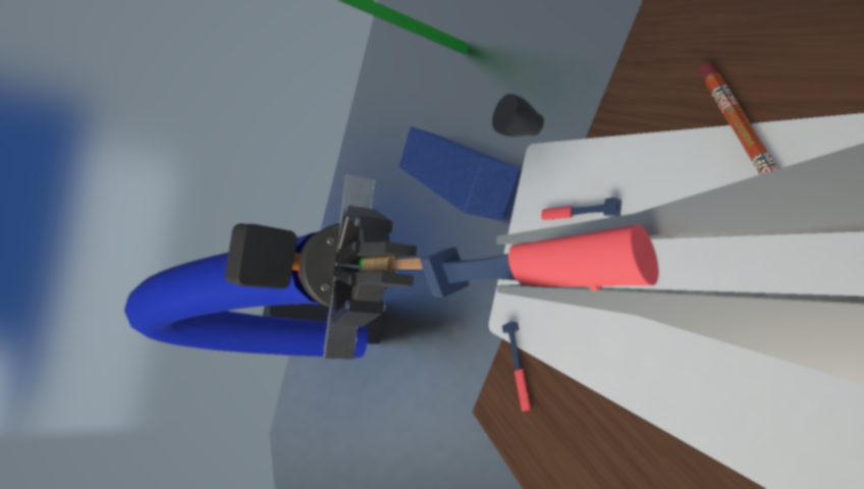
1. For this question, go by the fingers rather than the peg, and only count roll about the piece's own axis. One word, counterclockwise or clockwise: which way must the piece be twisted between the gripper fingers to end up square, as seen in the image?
clockwise

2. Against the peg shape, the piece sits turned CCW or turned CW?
CCW

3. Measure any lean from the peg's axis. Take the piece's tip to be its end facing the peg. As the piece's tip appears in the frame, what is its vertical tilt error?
Tip tilted down

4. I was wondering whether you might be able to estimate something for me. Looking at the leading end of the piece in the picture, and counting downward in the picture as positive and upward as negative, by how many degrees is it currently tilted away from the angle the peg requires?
+2.3°

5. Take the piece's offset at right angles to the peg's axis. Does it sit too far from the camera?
No.

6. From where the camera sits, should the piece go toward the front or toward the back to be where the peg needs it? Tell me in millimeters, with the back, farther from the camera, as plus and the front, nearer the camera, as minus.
+3.2 mm

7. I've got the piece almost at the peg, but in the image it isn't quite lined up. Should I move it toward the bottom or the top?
top
